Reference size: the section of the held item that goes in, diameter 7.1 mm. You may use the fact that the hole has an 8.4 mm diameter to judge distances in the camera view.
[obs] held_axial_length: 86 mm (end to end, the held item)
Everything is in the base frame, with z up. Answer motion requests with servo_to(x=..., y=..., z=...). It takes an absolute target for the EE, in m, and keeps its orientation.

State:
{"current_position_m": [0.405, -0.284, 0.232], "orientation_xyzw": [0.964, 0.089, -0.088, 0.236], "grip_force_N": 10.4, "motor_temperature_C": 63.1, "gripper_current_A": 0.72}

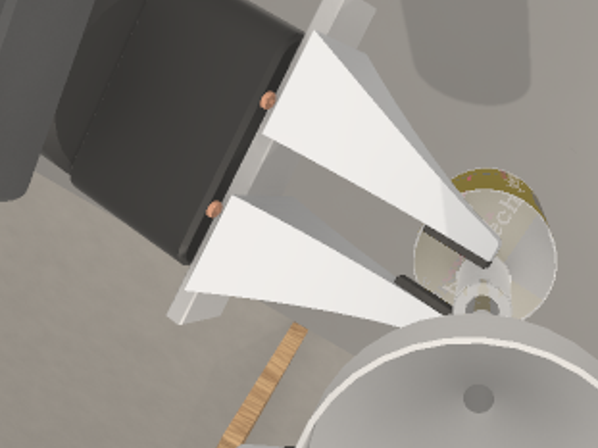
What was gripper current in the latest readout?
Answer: 0.72 A

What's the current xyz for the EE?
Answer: [0.405, -0.284, 0.232]

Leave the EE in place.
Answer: servo_to(x=0.405, y=-0.284, z=0.232)
